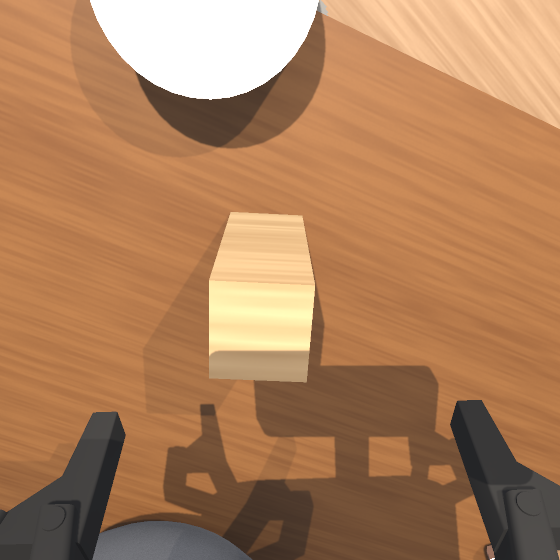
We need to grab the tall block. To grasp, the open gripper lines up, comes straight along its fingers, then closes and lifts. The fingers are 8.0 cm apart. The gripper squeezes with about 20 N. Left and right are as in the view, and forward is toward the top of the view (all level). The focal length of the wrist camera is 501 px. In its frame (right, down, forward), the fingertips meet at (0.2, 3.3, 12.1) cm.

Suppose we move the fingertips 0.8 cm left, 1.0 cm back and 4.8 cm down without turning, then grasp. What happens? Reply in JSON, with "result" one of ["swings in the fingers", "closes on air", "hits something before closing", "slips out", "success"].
{"result": "closes on air"}

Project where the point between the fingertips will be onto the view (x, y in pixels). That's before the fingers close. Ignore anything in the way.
(261, 352)

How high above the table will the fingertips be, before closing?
3.5 cm

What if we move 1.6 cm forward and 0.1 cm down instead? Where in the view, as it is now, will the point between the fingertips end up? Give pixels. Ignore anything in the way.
(287, 360)
